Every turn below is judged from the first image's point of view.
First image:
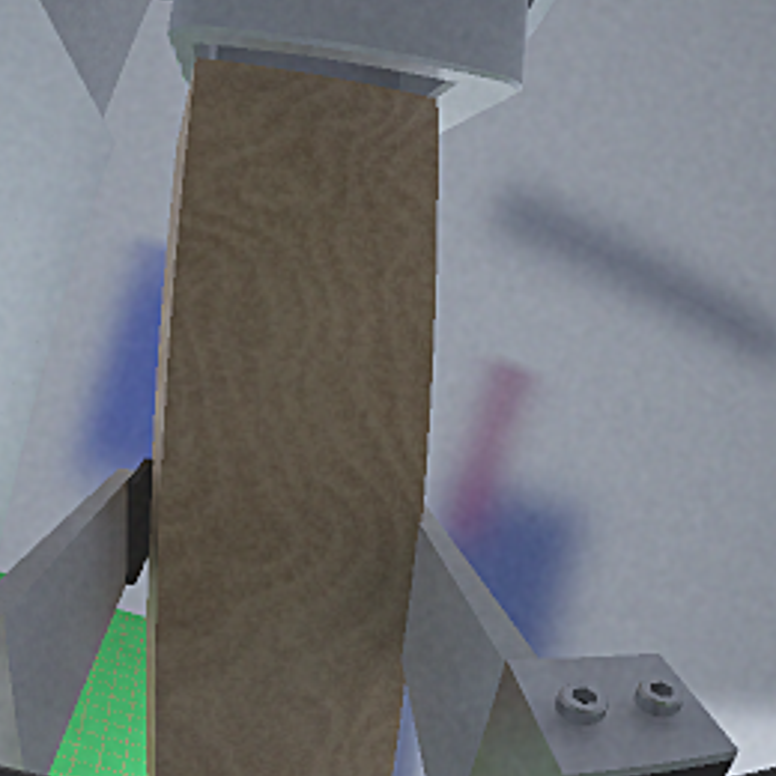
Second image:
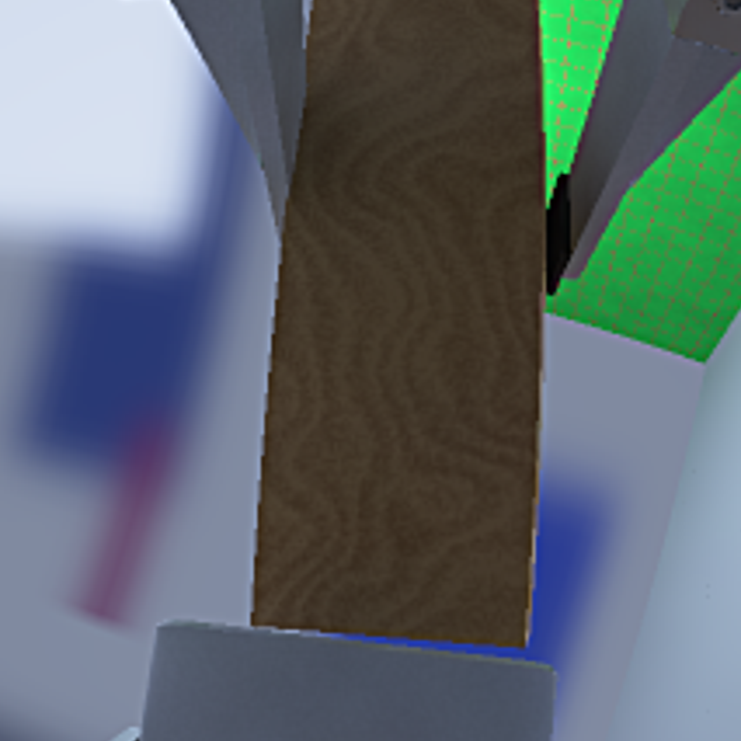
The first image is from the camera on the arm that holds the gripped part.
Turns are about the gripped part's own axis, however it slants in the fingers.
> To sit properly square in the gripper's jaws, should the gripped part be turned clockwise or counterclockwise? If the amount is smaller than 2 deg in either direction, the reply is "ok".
counterclockwise
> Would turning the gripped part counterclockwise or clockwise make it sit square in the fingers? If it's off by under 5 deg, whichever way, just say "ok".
counterclockwise
